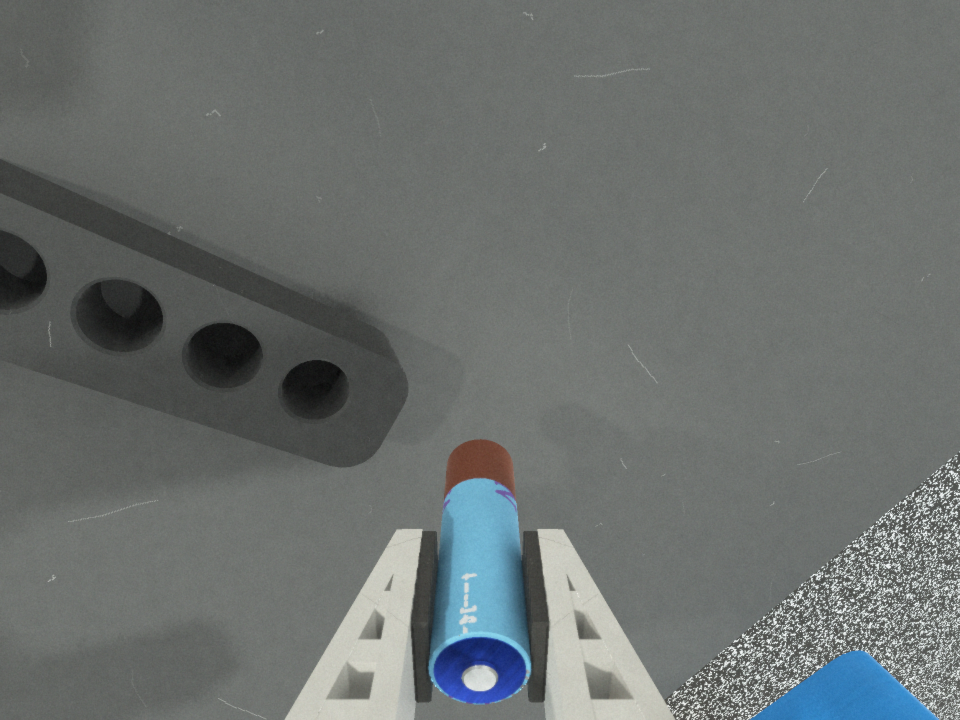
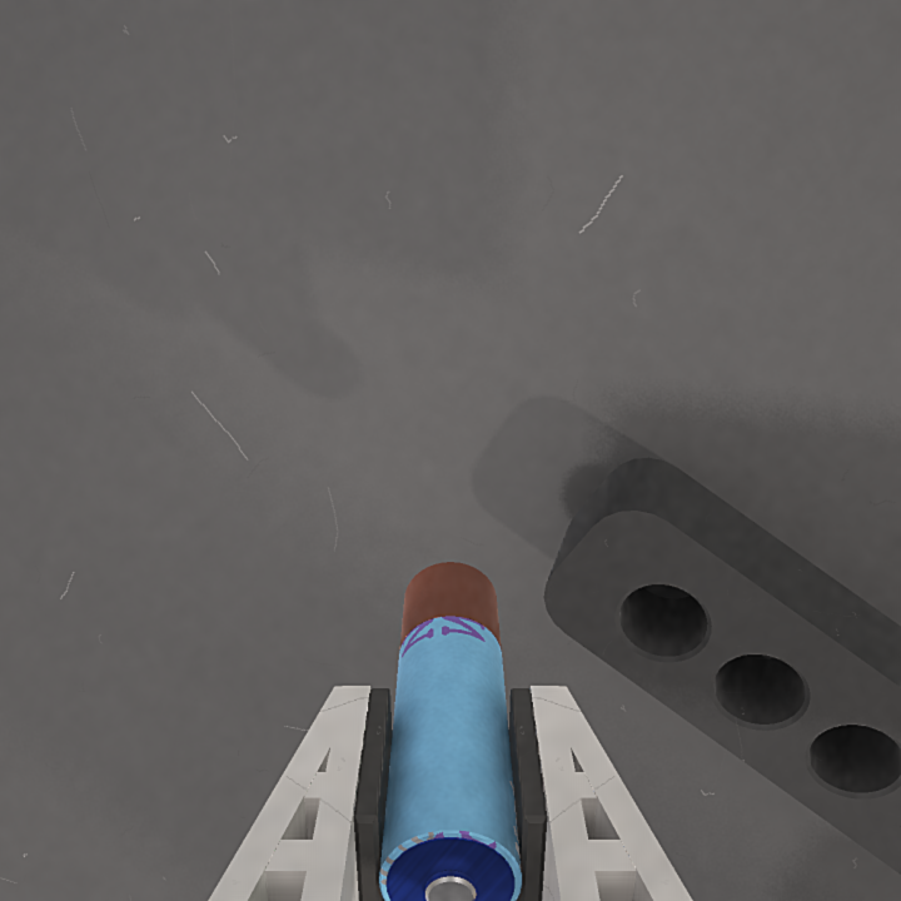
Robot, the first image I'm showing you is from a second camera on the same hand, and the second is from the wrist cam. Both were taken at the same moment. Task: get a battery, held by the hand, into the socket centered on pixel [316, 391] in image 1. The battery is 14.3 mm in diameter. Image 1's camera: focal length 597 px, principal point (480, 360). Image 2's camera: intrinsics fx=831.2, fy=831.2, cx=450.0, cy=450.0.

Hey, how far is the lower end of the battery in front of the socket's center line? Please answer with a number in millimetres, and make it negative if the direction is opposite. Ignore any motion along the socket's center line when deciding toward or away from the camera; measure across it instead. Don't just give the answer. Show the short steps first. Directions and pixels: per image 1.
Image 1: tip at (479, 466), socket at (316, 391)
Image 2: tip at (450, 600), socket at (662, 623)
Let g be the gap along the axis, d the offset away from image 1's camera, and s the offset to the right in image 1
s ≈ 27.5 mm
In image 1 it looks 21.2 mm out along the axis: 0.43 g + 0.88 d - 0.21 s = 21.2
In image 2 it looks 2.5 mm out along the axis: 0.57 g - 0.79 d + 0.21 s = 2.5
Solving: g = 21.9 mm, d = 20.0 mm
So: -20.0
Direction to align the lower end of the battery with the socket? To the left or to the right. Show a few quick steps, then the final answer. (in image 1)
Tip at (479, 466), socket at (316, 391)
Gap along the axis ≈ 21.8 mm
Pushed straight in, it lands at (453, 419)
Its miss has a component of 118.4 px to the right
Scale that way ≈ 4.31 px/mm
Offset = 118.4 / 4.31 = 27.5 mm
So: Left
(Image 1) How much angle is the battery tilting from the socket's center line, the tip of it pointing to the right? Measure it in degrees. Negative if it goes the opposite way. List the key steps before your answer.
Tip at (479, 466)
50 mm back along its center line: (479, 671)
If it were straight, that would be at (586, 656)
The difference has a component of 105.3 px to the left
At about 7.17 px/mm, that's 105.3 / 7.17 = 14.7 mm
Its rear end leans asin(14.7 / 50) = 17° that way, so its tip points to the right
So: 17
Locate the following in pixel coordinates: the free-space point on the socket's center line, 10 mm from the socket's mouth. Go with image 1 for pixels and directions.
(319, 412)
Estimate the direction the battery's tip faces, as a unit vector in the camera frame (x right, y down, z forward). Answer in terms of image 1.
[0.00, -0.40, 0.91]
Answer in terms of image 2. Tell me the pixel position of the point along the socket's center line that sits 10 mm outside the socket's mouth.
(657, 658)
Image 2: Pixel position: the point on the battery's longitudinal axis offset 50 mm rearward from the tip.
(450, 885)
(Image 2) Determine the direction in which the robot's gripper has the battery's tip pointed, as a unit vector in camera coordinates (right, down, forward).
[0.00, -0.40, 0.91]
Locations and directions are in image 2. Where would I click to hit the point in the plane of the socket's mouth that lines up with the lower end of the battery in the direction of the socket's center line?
(487, 533)
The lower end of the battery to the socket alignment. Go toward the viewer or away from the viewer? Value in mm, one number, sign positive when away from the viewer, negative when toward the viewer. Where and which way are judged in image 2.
5.6
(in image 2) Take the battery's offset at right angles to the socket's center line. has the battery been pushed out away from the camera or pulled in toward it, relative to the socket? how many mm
pulled in toward the camera, 5.6 mm
